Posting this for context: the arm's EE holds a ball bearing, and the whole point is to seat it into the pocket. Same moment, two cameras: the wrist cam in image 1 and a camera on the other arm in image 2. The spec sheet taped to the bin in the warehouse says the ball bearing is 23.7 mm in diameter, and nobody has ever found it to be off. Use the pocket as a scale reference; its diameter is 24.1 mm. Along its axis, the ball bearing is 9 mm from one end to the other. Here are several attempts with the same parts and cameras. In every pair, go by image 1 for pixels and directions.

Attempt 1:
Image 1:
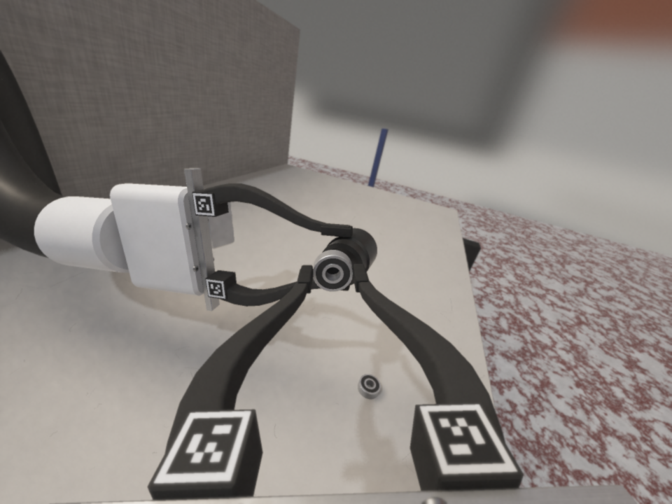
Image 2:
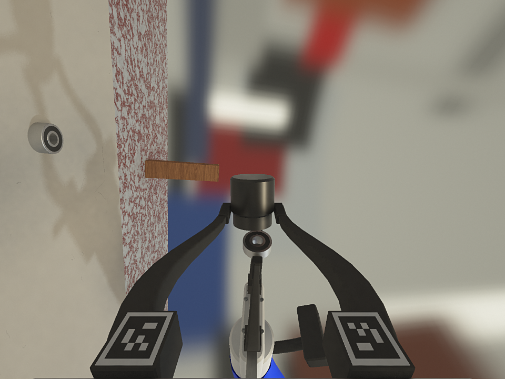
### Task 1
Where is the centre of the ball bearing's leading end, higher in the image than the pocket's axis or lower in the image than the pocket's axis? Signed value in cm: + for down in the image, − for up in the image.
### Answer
-0.40
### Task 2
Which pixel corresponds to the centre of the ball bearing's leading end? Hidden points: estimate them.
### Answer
(332, 267)

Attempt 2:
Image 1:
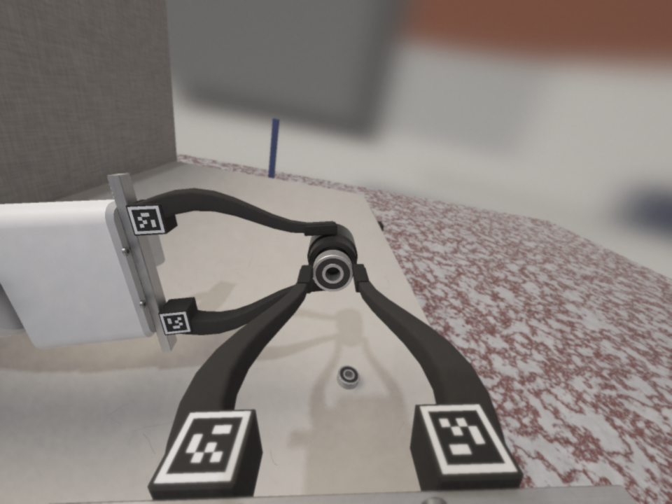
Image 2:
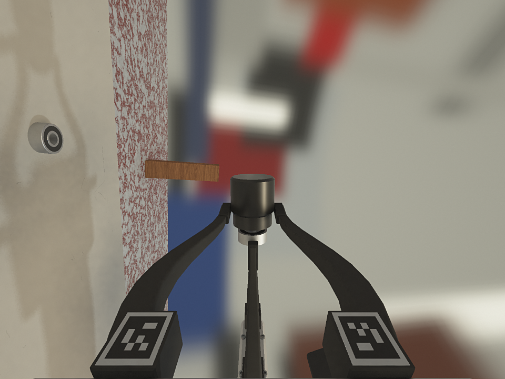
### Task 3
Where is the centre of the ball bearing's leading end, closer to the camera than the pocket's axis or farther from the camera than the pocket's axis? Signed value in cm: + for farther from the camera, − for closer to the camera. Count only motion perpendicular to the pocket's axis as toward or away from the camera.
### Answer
0.00
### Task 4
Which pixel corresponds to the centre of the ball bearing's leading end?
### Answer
(332, 267)

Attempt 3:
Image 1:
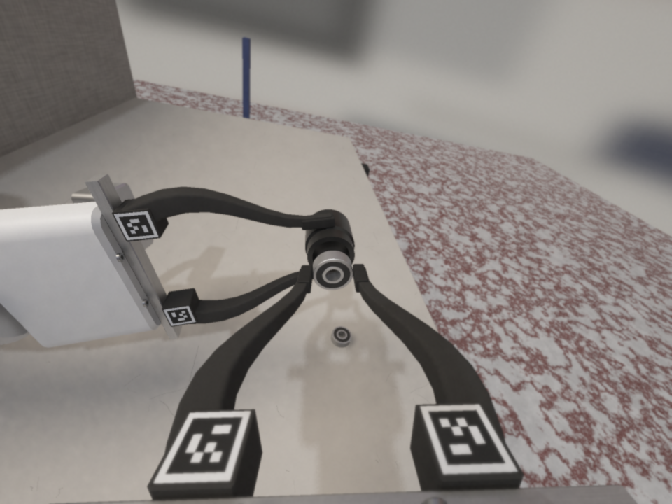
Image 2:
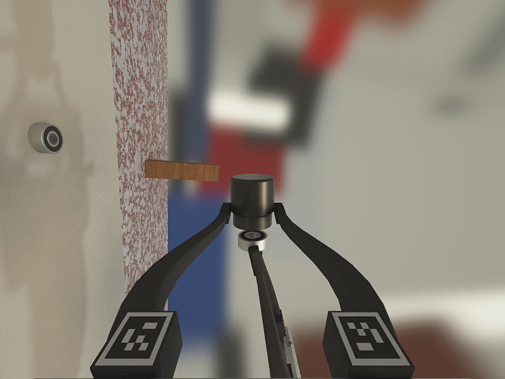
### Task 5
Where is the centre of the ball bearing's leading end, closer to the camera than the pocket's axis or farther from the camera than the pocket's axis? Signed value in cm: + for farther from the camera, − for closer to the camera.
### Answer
-0.02
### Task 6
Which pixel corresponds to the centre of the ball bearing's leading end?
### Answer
(332, 266)

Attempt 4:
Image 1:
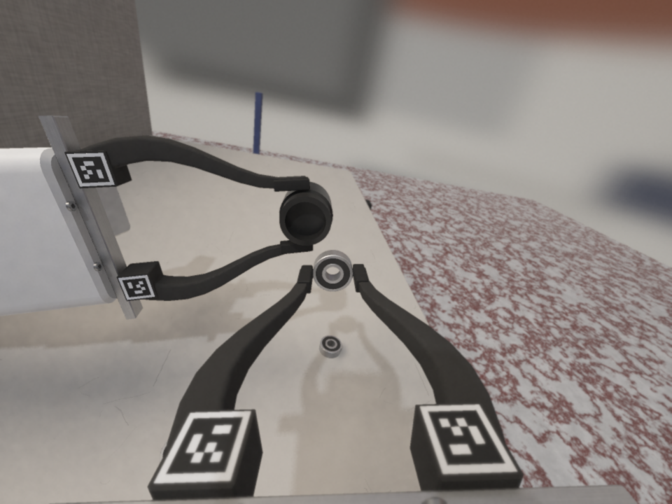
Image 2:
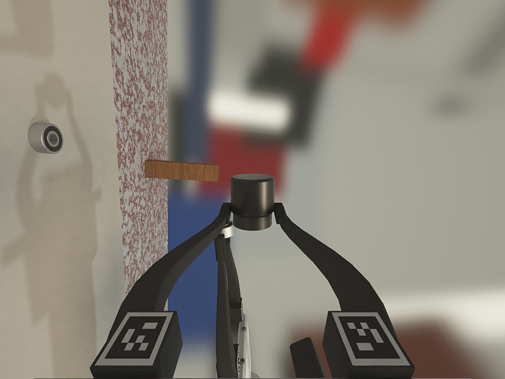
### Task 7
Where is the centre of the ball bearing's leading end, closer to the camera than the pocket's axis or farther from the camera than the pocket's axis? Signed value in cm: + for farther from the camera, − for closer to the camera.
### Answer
2.71
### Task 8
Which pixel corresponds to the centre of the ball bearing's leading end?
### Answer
(332, 267)

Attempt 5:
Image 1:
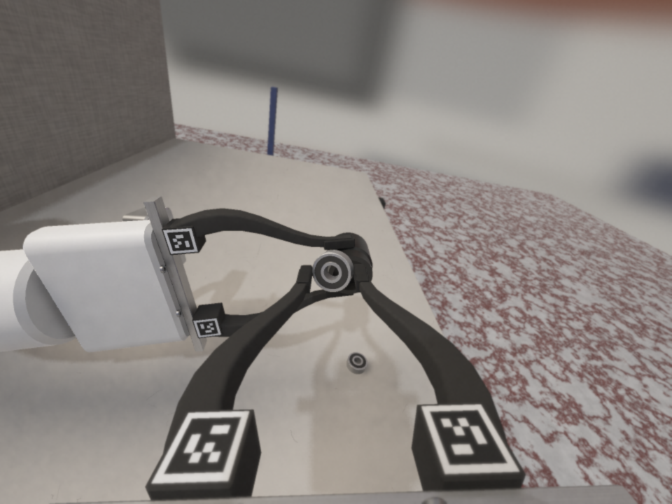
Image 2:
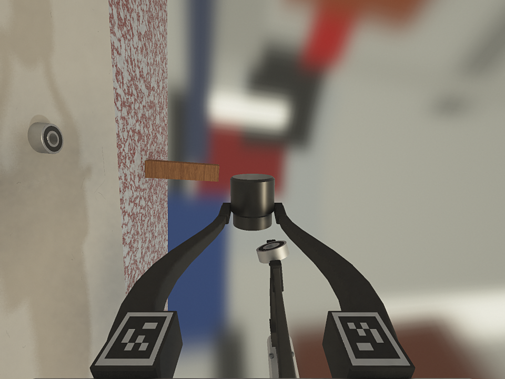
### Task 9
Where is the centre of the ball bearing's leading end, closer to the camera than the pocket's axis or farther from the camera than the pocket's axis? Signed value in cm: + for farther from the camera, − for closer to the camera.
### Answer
-1.49
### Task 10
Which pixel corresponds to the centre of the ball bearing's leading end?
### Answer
(334, 269)

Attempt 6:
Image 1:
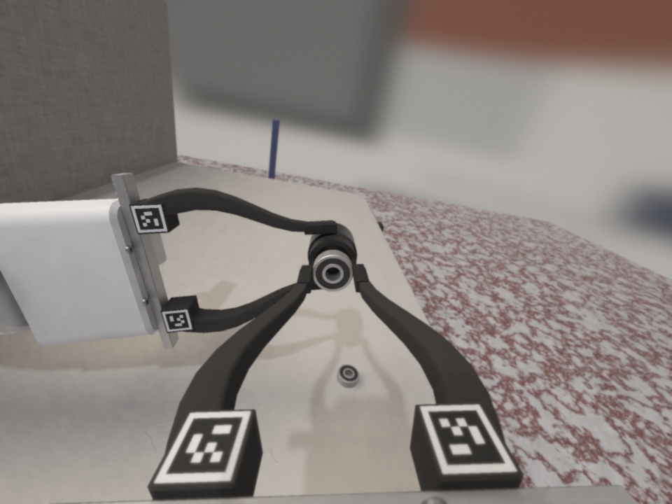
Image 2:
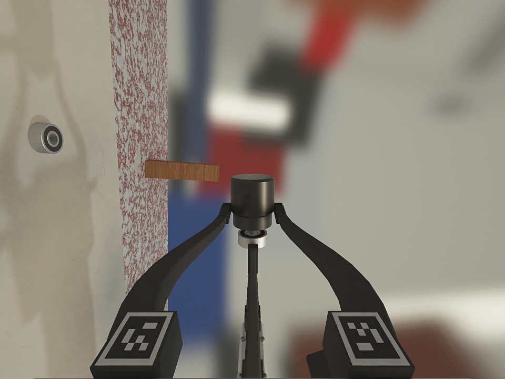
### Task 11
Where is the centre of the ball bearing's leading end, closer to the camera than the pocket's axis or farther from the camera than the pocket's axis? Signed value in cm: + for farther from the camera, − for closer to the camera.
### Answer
0.00
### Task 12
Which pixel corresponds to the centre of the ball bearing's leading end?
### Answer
(332, 267)
